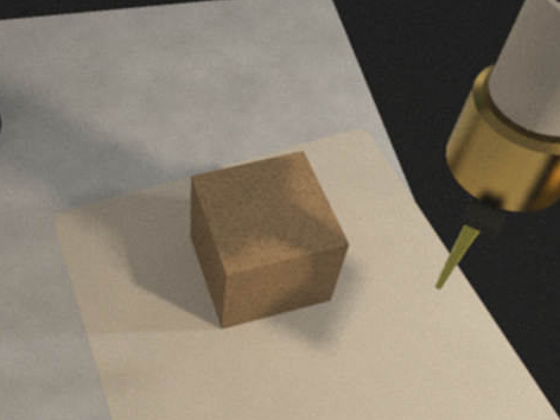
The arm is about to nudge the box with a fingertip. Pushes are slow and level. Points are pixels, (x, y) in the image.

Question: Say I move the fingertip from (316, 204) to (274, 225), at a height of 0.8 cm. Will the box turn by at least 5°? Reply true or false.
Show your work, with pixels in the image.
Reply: In the image, it goes mostly left.
The center of mass is at (262, 239). Projected to the push's height, it's at (258, 262).
The push's line passes above the center of mass.
Pushing left, above the center of mass, turns it counterclockwise.
Answer: true
